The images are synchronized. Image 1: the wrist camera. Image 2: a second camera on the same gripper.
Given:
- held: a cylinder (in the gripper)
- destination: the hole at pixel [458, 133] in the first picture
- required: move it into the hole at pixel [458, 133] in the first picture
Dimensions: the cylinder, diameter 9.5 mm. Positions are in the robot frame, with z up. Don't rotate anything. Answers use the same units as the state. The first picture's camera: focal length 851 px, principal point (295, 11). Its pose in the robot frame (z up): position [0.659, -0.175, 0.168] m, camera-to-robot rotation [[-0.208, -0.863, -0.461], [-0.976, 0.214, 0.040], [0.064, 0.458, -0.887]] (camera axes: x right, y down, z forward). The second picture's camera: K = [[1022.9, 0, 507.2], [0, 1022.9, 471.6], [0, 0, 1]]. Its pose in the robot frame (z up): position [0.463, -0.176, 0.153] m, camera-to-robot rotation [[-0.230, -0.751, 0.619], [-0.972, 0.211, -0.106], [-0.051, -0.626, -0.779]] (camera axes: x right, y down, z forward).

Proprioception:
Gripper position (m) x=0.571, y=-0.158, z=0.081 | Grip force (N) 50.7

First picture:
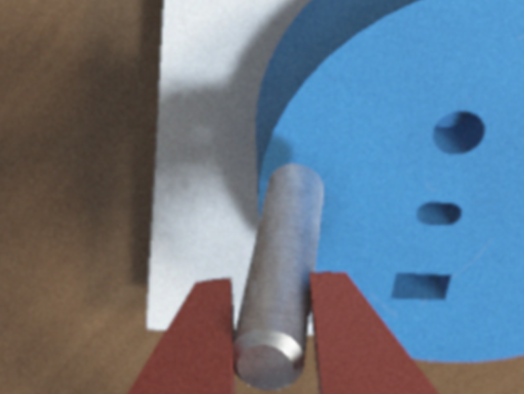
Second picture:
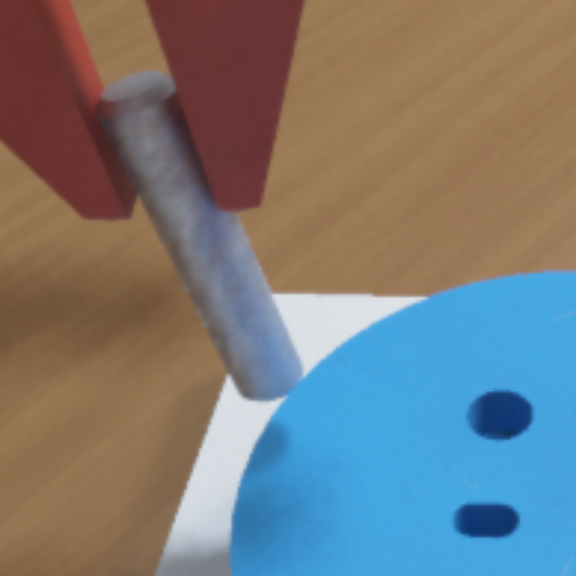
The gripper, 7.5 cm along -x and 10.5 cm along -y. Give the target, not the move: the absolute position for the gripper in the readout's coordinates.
x=0.496, y=-0.263, z=0.081
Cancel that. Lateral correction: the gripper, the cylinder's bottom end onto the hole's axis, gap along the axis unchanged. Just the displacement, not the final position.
x=-0.004, y=-0.030, z=0.000
